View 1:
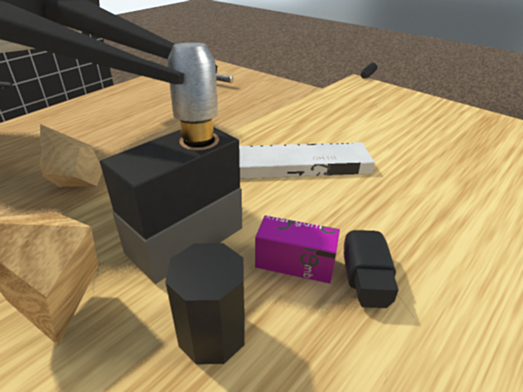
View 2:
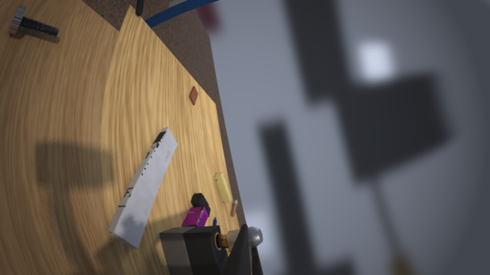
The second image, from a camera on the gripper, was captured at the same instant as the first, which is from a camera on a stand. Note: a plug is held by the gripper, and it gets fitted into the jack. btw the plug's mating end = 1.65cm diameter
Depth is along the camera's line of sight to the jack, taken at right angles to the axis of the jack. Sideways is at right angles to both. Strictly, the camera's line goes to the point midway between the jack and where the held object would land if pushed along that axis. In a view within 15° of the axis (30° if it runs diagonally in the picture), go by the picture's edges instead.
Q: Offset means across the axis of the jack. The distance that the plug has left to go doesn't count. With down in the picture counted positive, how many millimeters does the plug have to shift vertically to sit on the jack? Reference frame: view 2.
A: -1.2 mm

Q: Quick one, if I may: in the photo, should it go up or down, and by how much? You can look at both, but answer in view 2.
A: Up, 1.2 mm

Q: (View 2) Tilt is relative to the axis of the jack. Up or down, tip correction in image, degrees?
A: Up 3°

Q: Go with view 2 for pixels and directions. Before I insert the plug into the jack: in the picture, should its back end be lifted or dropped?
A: Dropped

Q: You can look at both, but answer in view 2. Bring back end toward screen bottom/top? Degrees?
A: Toward screen bottom, 3°

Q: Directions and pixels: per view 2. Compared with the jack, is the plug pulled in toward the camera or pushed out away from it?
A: Pushed out

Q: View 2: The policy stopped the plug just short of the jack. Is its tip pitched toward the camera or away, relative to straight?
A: Its tip is pitched away from the camera.

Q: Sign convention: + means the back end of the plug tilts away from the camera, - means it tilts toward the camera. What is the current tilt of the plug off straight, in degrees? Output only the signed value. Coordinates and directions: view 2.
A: -7
